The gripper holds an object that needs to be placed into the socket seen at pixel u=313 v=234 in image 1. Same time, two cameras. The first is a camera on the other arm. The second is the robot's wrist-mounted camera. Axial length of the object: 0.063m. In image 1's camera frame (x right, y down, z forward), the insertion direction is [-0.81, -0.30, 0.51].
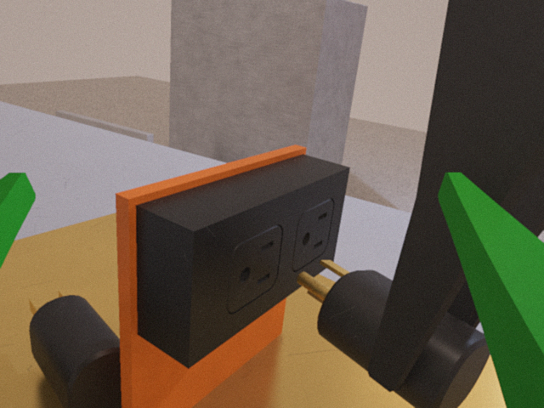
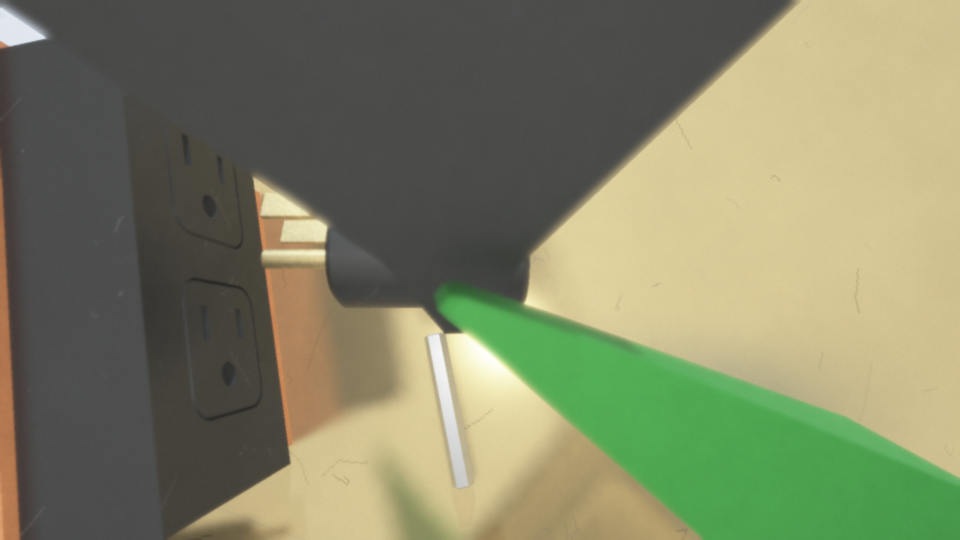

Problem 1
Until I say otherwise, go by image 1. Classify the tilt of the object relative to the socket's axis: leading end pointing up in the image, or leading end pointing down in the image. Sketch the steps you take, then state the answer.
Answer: Leading end at (309, 276)
50 mm back along its center line: (427, 354)
If it were straight, that would be at (442, 334)
The difference has a component of 22.6 px down in the image
At about 3.21 px/mm, that's 22.6 / 3.21 = 7.0 mm
Its tail end leans asin(7.0 / 50) = 8° that way, so its leading end points up in the image
Answer: up

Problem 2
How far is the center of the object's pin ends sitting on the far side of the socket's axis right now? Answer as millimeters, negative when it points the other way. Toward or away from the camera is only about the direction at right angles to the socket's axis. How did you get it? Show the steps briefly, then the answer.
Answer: Image 1: leading end at (309, 276), socket at (313, 234)
Image 2: leading end at (268, 237), socket at (207, 181)
Let g be the gap along the axis, d the offset away from image 1's camera, and s the offset downward in image 1
s ≈ 15.5 mm
In image 1 it looks 4.2 mm out along the axis: 0.91 g + 0.42 d - 0.02 s = 4.2
In image 2 it looks 15.8 mm across the axis (down is positive): -0.58 d + 0.82 s = 15.8
Solving: g = 7.4 mm, d = -5.3 mm
Answer: -5.3

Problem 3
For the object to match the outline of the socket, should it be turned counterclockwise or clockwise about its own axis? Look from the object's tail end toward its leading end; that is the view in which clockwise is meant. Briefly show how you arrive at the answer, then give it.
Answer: Across its leading end, its midline runs from (303, 293) to (316, 259)
Matched to the socket, that would run from (306, 291) to (313, 260)
So it's rolled about 17° clockwise
Answer: counterclockwise

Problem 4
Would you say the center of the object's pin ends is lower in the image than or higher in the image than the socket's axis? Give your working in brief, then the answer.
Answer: Leading end at (309, 276), socket at (313, 234)
Gap along the axis ≈ 7.4 mm
Pushed straight in, it lands at (293, 269)
Its miss has a component of 39.7 px down in the image
Scale that way ≈ 2.56 px/mm
Offset = 39.7 / 2.56 = 15.5 mm
Answer: lower

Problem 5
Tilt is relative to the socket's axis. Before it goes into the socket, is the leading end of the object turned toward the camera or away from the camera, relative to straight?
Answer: away

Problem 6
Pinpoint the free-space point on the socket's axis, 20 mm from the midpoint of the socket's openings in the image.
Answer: (359, 252)

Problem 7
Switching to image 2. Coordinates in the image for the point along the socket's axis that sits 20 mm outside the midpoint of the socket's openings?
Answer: (292, 164)

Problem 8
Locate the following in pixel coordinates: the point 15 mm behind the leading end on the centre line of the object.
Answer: (329, 237)

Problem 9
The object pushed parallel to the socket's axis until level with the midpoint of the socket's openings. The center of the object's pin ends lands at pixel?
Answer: (239, 243)

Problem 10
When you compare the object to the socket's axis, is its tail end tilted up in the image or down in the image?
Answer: down

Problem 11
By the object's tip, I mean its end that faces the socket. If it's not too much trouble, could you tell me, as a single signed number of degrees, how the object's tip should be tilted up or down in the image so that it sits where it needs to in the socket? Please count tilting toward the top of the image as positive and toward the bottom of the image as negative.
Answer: -11°
